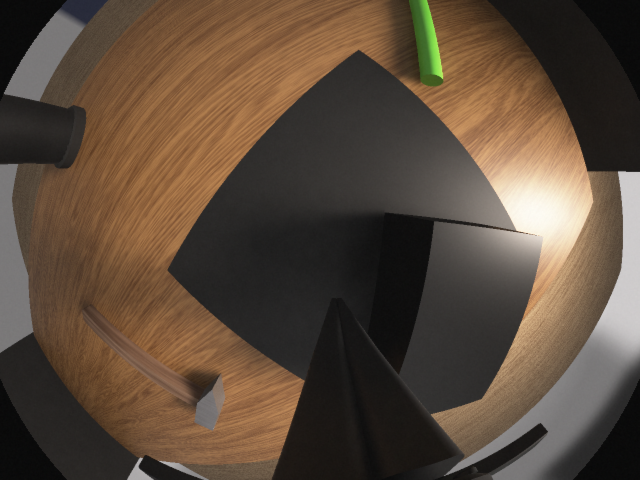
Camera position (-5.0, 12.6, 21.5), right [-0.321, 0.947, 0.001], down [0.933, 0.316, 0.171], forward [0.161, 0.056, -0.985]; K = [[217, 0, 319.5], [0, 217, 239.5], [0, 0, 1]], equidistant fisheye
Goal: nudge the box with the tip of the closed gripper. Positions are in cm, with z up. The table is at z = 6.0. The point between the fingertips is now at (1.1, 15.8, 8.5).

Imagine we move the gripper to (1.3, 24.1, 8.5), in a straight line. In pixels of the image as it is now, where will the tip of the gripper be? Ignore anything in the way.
(432, 332)

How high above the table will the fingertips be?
2.5 cm

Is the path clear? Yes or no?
No
